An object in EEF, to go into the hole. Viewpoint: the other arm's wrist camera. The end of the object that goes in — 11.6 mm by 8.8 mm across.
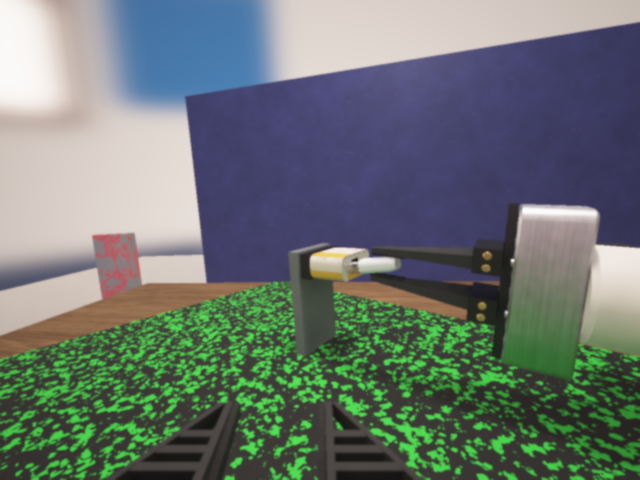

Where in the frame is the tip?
(348, 267)
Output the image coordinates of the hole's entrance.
(354, 262)
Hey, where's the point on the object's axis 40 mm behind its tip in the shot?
(389, 263)
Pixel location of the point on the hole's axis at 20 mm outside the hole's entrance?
(374, 263)
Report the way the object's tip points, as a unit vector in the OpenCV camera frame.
[-0.77, 0.12, 0.62]
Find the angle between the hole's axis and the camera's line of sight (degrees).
60°
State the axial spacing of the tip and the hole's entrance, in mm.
4.6 mm
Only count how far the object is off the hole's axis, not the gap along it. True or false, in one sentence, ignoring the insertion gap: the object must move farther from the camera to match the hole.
True, it must move farther from the camera.
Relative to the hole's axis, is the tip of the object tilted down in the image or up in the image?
down
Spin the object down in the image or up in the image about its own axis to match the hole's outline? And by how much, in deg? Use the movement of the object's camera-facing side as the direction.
Hard to tell from this view: somewhere between 5° up and 31° down. A closer look or another angle would help.
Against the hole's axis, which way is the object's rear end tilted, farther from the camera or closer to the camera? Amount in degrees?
closer, 3°
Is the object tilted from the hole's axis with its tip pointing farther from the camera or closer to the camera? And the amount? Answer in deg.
farther, 3°
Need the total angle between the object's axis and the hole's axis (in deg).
9°
